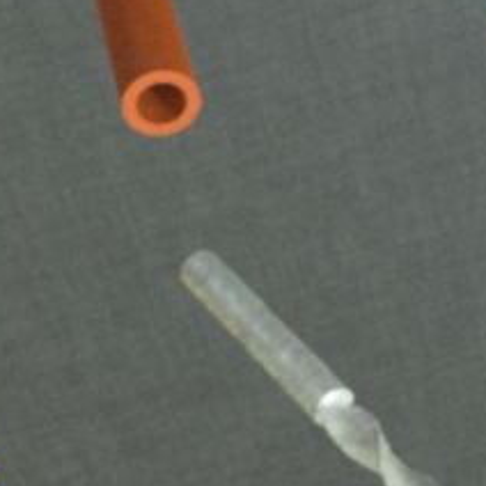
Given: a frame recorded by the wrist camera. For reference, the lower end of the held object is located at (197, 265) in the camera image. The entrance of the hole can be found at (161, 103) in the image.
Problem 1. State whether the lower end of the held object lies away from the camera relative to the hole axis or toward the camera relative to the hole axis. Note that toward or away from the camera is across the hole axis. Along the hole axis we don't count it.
toward
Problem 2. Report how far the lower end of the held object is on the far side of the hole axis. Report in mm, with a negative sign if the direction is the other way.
-3.3
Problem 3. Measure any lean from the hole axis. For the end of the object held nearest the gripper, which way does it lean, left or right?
right
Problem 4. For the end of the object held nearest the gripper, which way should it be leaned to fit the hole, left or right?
left
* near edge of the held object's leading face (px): (193, 250)
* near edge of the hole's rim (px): (156, 83)
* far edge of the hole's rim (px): (167, 123)
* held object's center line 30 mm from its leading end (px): (384, 460)
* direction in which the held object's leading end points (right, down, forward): [-0.61, -0.54, 0.59]
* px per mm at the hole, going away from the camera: 7.8
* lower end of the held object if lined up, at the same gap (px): (212, 289)
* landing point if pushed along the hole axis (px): (147, 80)
